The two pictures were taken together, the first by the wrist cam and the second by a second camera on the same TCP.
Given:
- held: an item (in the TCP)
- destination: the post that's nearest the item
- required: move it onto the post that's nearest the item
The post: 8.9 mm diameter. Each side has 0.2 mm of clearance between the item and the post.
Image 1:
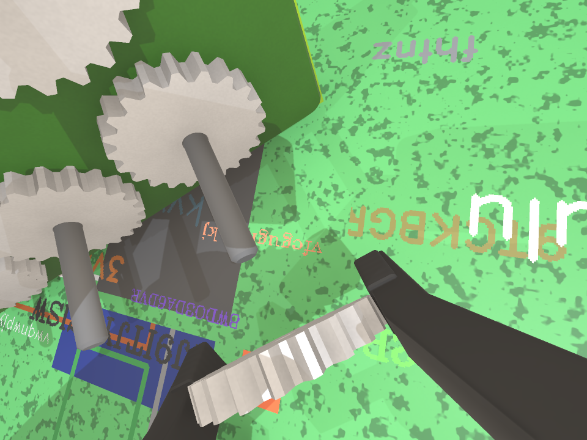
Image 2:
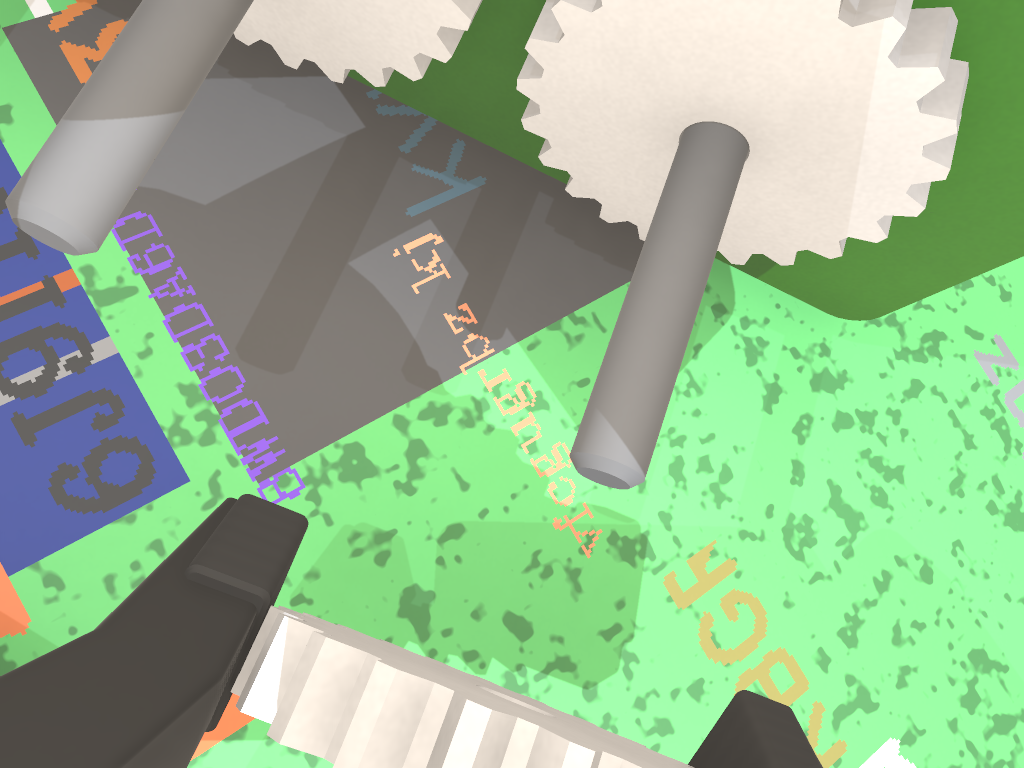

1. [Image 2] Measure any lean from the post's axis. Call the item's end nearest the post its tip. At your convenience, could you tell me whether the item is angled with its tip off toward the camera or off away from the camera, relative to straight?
Away
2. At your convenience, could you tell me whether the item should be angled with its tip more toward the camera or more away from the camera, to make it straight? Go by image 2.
Toward
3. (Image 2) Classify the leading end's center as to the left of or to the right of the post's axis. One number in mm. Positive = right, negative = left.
-1.2
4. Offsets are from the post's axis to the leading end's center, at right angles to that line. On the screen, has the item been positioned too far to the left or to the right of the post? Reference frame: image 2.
It has been positioned too far to the left.
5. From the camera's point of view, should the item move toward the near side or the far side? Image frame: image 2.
Toward the near side.
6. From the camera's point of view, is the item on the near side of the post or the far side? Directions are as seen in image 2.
The far side.
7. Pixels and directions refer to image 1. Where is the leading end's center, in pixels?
(285, 336)
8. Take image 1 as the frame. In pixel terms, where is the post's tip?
(246, 258)
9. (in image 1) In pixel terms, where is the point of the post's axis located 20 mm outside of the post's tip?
(273, 321)
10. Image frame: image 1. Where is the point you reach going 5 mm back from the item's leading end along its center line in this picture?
(292, 353)
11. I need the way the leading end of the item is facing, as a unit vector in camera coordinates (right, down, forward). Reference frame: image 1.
[-0.42, -0.85, 0.33]
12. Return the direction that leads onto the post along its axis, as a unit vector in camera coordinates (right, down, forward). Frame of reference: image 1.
[-0.44, -0.85, 0.30]
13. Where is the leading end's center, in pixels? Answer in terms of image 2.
(516, 701)
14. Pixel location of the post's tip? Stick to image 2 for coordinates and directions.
(603, 478)
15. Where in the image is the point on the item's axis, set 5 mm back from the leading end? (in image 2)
(499, 750)
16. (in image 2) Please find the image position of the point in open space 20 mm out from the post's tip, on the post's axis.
(543, 656)
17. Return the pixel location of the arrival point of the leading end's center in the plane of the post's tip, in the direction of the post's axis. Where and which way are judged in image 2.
(590, 481)
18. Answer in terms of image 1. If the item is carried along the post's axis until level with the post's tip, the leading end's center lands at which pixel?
(251, 259)
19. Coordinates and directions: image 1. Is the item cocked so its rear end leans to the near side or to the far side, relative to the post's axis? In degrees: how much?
near side, 1 deg
